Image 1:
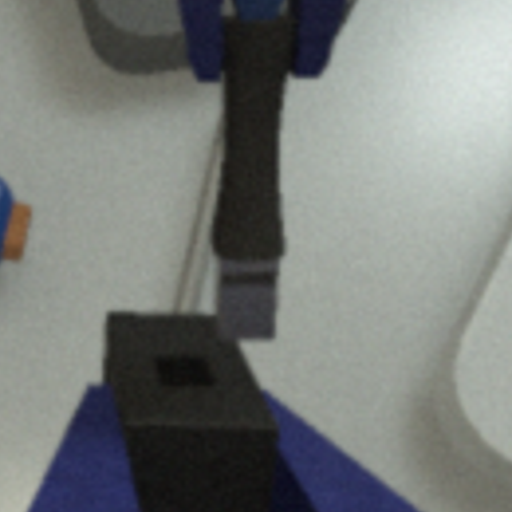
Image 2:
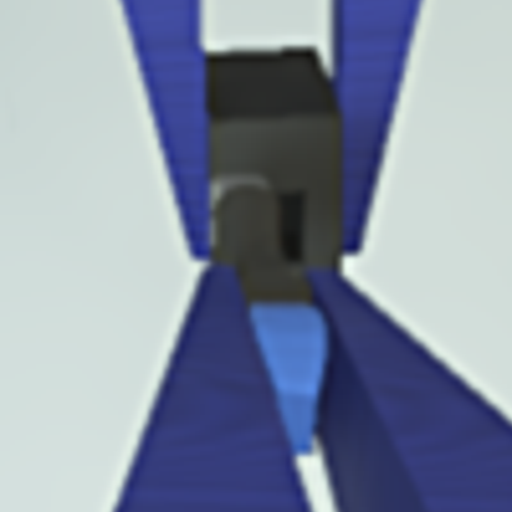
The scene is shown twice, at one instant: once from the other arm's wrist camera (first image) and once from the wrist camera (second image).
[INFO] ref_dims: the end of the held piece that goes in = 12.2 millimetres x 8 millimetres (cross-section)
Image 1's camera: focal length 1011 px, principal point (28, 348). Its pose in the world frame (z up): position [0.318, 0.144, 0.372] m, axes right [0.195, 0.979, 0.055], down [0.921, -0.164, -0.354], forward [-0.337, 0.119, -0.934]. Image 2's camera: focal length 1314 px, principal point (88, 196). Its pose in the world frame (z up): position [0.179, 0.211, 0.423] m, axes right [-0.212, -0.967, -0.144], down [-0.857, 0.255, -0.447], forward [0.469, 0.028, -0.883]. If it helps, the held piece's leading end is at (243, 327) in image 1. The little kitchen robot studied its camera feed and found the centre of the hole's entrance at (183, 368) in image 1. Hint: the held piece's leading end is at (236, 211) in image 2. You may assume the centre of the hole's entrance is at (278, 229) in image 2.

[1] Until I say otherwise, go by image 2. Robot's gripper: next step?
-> Tilt the held piece's back end 4° left, pivoting on its tip. Turn it 6° counterclockwise, as seen from its back end. Move the held piece 6.5 mm right and 8.1 mm away from the camera. Then push it straight in.
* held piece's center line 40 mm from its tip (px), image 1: (254, 52)
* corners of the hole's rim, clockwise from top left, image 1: (153, 352), (202, 354), (214, 384), (162, 383)
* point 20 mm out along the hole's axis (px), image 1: (194, 249)
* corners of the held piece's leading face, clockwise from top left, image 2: (214, 176), (262, 178), (256, 245), (210, 244)
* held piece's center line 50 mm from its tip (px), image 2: (276, 356)
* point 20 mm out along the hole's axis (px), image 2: (286, 276)
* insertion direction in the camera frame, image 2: [0.07, -0.34, 0.94]
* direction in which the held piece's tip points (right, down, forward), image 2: [0.01, -0.35, 0.94]
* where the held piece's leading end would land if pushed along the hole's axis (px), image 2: (234, 190)
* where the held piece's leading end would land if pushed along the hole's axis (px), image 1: (236, 388)
